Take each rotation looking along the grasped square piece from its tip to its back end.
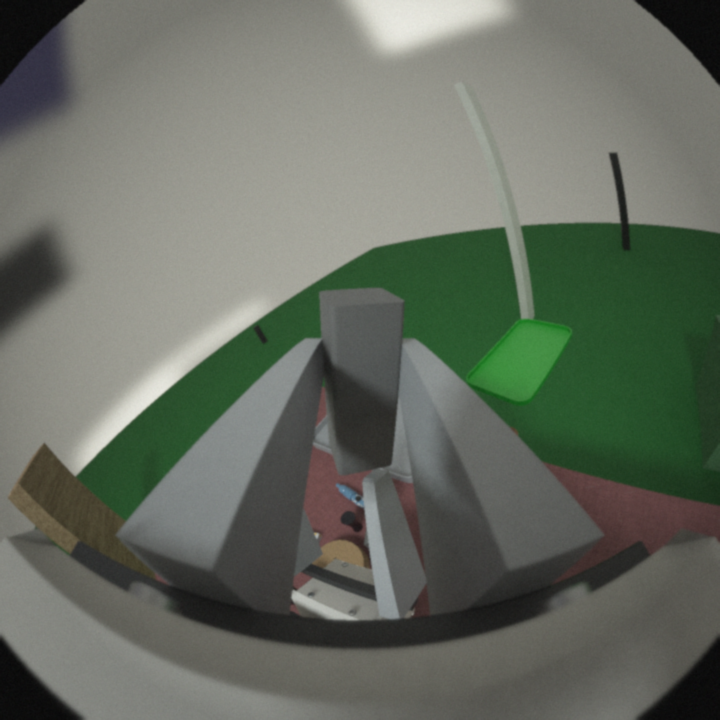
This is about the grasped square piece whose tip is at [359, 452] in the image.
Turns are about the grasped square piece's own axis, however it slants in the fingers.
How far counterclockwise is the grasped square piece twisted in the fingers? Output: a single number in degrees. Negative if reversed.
-15.7
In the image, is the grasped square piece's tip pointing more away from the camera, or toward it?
Away
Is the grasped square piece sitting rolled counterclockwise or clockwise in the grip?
Clockwise
